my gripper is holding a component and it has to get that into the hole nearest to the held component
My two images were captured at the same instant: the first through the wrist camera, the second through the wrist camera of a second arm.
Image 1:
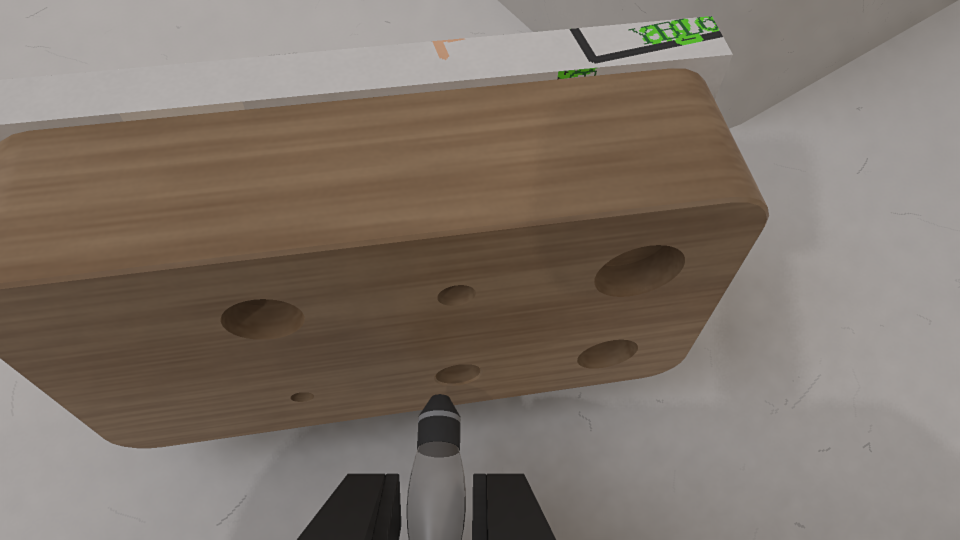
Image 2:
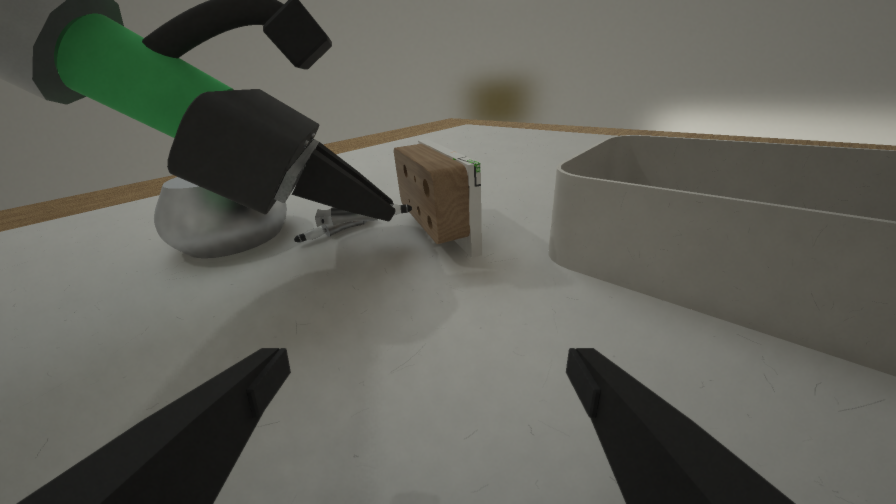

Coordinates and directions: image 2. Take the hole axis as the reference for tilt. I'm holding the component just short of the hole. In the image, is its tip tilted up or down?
Down
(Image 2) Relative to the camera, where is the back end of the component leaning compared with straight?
Away from the camera
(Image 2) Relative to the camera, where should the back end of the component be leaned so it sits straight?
Toward the camera
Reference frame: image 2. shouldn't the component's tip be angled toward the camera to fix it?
no
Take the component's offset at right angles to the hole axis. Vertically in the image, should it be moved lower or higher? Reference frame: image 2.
Lower
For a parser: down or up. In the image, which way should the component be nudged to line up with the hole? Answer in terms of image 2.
down
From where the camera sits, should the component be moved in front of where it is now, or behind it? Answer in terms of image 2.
in front
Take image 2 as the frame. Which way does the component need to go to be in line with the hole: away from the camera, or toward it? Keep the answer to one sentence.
It needs to go toward the camera.
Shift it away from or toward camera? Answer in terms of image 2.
Toward
